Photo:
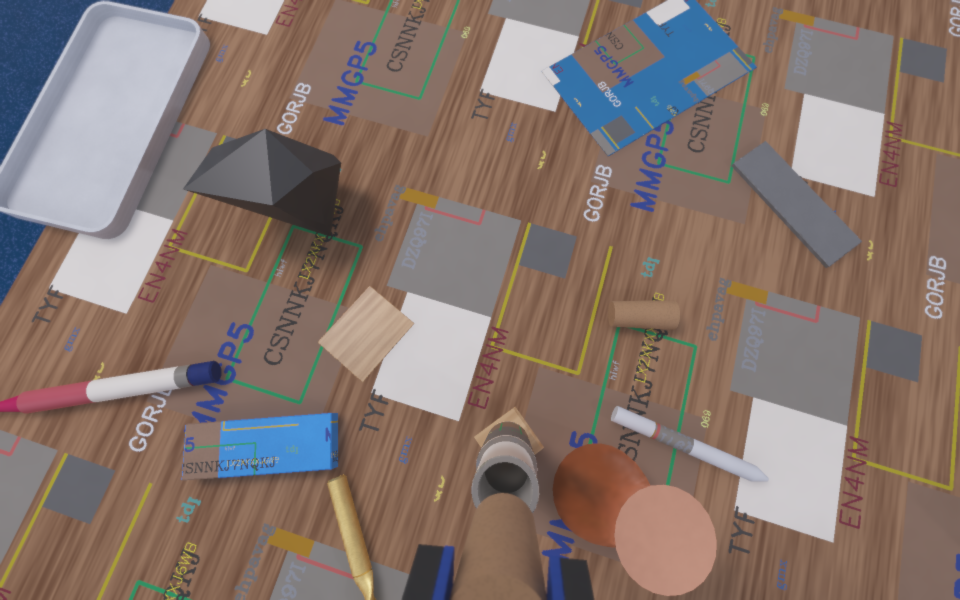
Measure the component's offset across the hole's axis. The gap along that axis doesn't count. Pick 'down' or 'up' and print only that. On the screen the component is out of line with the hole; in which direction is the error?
down
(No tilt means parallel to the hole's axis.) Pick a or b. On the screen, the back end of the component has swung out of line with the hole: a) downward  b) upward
a
